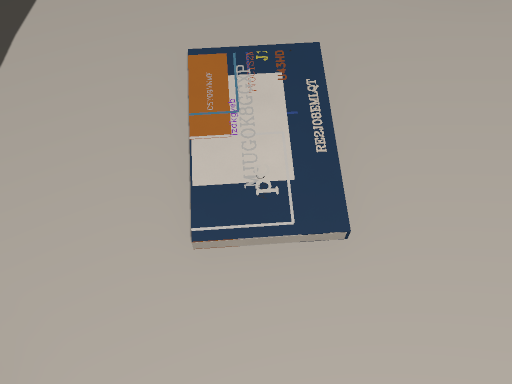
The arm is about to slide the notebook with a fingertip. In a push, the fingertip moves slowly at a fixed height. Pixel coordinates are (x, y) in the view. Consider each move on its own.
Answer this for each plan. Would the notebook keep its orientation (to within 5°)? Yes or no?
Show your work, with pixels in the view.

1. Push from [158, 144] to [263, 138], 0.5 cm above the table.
Center of mass: [261, 137]
The line of the push goes through the center of mass.
That leaves almost no lever to turn it.
Answer: Yes

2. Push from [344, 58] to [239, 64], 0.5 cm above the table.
Center of mass: [261, 137]
Looking along the push, its line passes 6.0 cm right of the center of mass.
Pushing on the right turns it counterclockwise.
Answer: No

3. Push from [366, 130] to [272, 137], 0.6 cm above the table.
Center of mass: [261, 137]
The line of the push goes through the center of mass.
That leaves almost no lever to turn it.
Answer: Yes
